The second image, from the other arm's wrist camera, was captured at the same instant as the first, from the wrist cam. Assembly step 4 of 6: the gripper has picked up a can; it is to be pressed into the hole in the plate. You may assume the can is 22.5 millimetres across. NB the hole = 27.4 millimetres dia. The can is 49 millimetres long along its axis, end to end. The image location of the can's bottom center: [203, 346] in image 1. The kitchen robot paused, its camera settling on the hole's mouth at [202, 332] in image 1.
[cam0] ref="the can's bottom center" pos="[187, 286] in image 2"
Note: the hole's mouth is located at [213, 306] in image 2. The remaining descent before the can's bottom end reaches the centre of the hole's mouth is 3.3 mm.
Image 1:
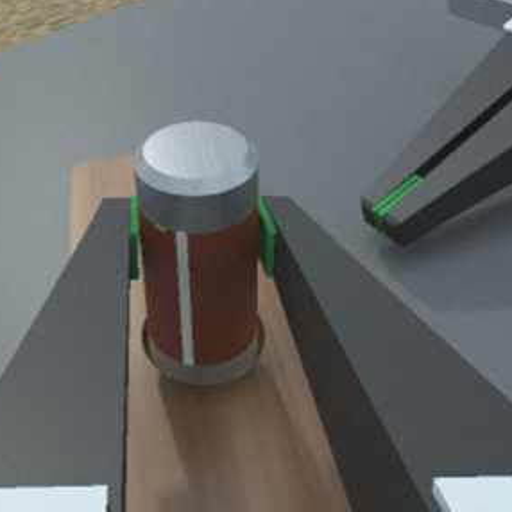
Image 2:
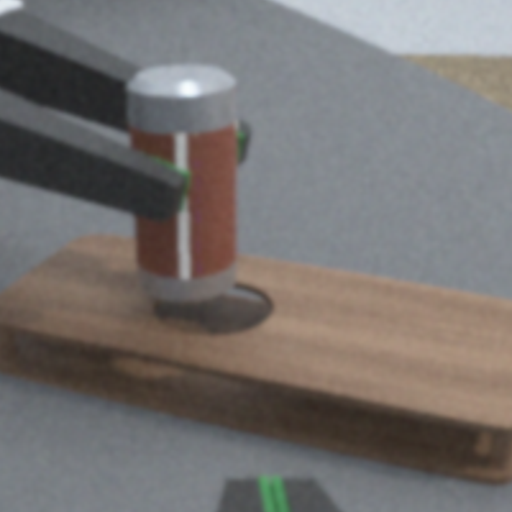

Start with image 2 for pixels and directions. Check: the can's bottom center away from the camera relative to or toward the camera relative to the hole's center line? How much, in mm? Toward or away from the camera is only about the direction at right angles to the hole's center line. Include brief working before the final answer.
Image 2: bottom at [187, 286], hole at [213, 306]
Image 1: bottom at [203, 346], hole at [202, 332]
Let g be the gap along the axis, d the offset away from image 2's camera, and s the offset to the right in image 2
s ≈ -5.8 mm
In image 2 it looks 4.6 mm out along the axis: 0.89 g + 0.46 d + 0.01 s = 4.6
In image 1 it looks 0.0 mm across the axis (right is positive): -0.85 d - 0.53 s = 0.0
Solving: g = 3.4 mm, d = 3.6 mm
Final answer: 3.6 mm away
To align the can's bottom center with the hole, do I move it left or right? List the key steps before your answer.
Bottom at [187, 286], hole at [213, 306]
Gap along the axis ≈ 3.3 mm
Pushed straight in, it lands at [187, 299]
Its miss has a component of 25.5 px left
Scale that way ≈ 4.37 px/mm
Offset = 25.5 / 4.37 = 5.8 mm
Final answer: Right
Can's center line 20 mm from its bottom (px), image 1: [200, 273]
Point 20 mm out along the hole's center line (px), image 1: [199, 262]
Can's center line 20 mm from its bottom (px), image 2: [184, 204]
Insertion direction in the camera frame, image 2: [0.01, 0.87, 0.50]
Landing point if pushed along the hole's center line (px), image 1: [203, 357]
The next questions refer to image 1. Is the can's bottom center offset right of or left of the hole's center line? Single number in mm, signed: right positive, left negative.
0.0
